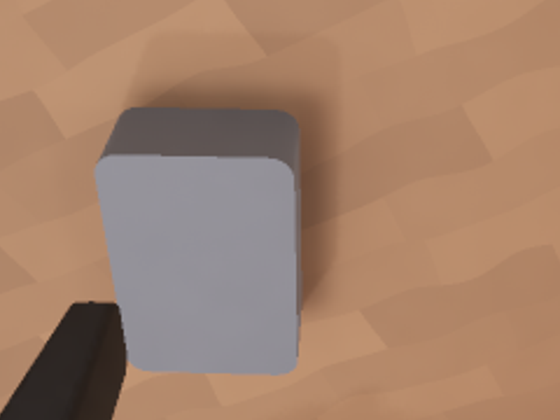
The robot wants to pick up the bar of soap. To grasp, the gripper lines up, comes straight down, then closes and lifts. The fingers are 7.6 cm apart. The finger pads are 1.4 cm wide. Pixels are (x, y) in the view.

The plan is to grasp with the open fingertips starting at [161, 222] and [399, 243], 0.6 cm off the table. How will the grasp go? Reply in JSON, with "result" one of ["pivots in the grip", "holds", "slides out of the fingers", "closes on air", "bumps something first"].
{"result": "bumps something first"}
